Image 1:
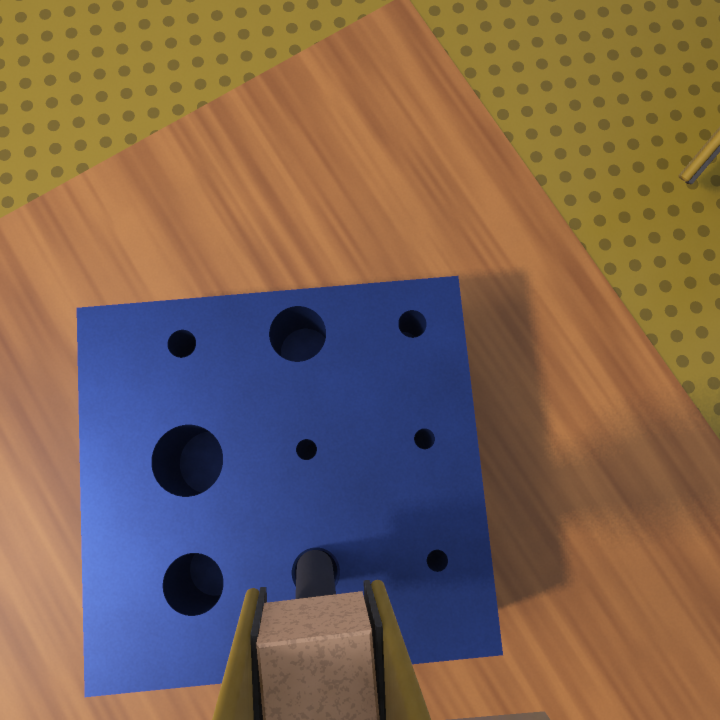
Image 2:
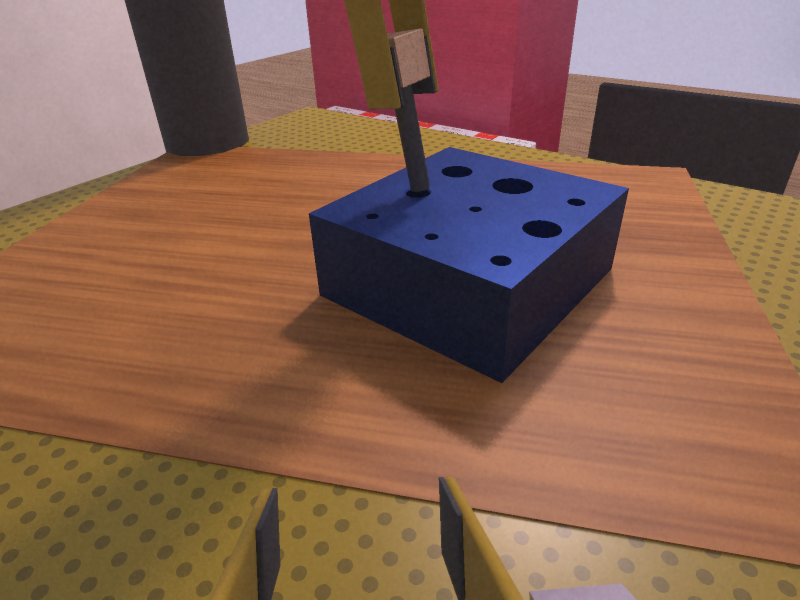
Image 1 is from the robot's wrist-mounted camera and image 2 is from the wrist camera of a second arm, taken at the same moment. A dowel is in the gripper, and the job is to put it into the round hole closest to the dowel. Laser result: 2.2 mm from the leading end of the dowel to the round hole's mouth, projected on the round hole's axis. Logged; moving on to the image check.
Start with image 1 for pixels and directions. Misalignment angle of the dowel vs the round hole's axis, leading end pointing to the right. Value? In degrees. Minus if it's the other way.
-4
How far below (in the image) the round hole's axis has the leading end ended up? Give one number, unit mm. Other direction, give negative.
-1.7
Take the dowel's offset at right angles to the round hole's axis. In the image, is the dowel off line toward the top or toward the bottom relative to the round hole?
Toward the top
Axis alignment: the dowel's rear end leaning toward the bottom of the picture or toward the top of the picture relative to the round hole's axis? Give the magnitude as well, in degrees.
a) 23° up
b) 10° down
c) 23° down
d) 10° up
b
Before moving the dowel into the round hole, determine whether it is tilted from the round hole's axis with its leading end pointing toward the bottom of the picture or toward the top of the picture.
up
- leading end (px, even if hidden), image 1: [314, 567]
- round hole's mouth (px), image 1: [315, 572]
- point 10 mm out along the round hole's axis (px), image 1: [313, 577]
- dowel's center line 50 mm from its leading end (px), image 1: [317, 644]
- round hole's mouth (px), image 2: [417, 192]
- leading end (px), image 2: [420, 188]
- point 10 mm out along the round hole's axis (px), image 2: [417, 173]
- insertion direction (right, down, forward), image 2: [0.03, 0.83, 0.56]
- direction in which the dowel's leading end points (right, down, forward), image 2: [0.20, 0.85, 0.50]
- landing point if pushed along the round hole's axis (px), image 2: [420, 192]
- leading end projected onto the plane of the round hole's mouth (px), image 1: [315, 566]
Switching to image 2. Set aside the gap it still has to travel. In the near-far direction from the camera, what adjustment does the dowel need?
Move it farther from the camera.
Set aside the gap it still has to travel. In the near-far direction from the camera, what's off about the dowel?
It's too near the camera.
